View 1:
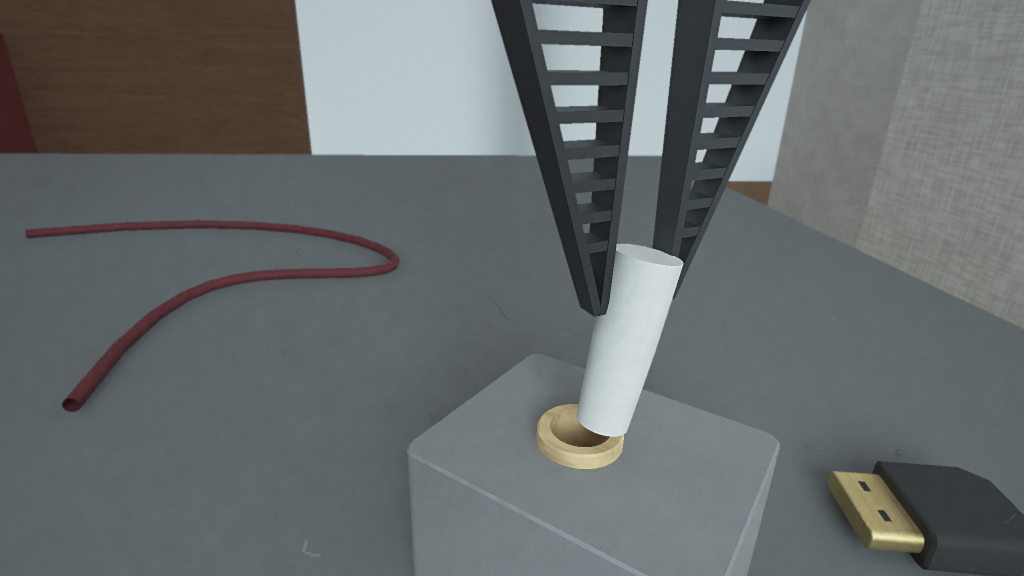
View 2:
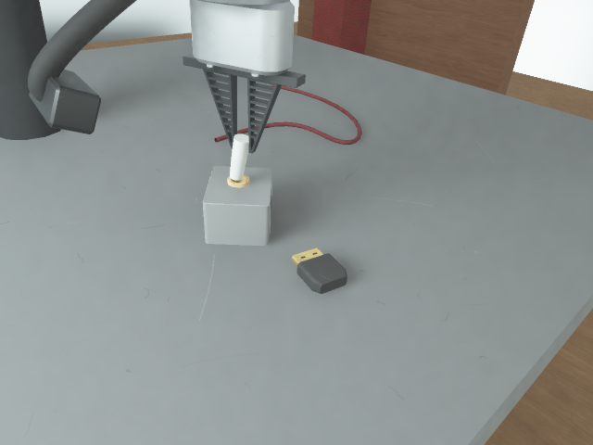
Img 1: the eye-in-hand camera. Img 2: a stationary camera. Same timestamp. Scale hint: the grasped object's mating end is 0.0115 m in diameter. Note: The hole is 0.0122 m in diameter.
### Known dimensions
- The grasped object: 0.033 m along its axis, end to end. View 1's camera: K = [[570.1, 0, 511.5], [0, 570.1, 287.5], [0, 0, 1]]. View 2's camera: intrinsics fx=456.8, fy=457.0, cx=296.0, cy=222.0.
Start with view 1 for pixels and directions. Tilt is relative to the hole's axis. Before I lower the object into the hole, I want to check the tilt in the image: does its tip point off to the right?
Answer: No
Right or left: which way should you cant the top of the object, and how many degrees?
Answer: Left, 8.5 degrees
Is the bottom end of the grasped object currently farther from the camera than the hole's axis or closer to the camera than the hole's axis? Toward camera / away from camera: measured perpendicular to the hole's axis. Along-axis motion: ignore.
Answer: Closer
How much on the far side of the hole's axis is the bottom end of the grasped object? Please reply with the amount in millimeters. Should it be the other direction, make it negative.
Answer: -3.1
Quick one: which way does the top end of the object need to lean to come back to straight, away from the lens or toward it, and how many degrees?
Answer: Toward the lens, 6.3°
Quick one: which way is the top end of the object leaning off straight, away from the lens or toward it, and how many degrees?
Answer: Away from the lens, 6.3°
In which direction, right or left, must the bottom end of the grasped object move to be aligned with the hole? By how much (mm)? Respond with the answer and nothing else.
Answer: 4.0 mm left
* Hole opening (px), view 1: [580, 427]
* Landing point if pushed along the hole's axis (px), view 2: [236, 181]
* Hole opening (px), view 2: [238, 178]
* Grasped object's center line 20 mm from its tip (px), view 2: [239, 154]
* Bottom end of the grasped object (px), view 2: [236, 176]
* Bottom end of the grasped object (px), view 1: [602, 421]
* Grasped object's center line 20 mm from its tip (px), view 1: [628, 324]
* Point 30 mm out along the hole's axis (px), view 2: [237, 142]
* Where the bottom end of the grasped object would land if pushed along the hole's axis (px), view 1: [600, 439]
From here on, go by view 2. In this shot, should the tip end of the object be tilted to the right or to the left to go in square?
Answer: It should be tilted to the right.
